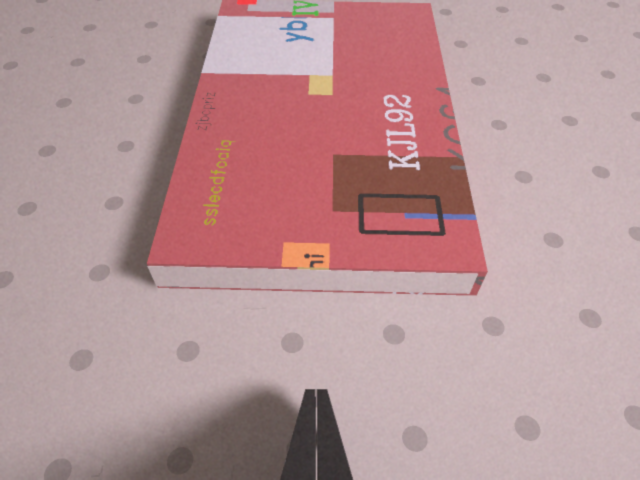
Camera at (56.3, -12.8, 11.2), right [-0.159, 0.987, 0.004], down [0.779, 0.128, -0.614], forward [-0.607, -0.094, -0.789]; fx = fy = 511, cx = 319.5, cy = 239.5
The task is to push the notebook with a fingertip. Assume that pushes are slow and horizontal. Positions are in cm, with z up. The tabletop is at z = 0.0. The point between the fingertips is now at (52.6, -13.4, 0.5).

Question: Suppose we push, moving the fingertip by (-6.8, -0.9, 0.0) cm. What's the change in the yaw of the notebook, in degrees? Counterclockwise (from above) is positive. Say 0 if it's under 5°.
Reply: 0

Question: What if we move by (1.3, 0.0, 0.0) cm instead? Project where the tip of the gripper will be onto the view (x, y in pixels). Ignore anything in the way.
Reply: (305, 476)
